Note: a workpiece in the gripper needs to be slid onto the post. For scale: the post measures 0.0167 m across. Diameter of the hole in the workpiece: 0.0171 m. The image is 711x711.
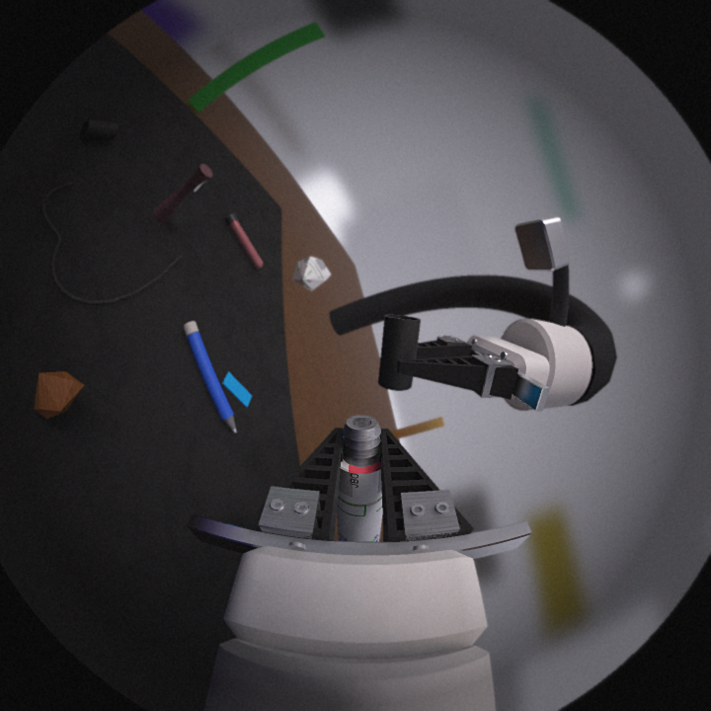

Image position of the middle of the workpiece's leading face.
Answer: x=394, y=384
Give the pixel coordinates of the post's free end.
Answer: x=361, y=422
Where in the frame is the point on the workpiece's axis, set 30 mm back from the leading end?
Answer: x=400, y=333
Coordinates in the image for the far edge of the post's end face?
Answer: x=363, y=415
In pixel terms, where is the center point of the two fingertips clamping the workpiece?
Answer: x=392, y=359
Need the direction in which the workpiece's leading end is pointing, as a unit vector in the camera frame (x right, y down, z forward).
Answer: [-0.07, 0.96, 0.28]
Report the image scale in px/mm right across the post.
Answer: 2.4
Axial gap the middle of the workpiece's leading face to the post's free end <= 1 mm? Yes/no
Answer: Yes
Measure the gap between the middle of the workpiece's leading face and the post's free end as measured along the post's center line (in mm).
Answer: 0.8 mm
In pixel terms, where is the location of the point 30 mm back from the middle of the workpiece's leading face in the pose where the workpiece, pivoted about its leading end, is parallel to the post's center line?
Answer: x=397, y=332
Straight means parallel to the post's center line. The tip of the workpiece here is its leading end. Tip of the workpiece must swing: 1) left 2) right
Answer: 2
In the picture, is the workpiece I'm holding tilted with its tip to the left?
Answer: Yes
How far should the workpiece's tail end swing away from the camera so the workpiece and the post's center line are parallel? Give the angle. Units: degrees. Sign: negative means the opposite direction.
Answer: 0.7
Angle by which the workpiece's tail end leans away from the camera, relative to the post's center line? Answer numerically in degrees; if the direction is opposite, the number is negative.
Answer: -0.7
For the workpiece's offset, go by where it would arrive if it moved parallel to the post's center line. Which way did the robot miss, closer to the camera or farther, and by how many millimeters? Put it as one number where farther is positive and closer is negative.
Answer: +44.8 mm
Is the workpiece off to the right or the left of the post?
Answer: It's off to the right.
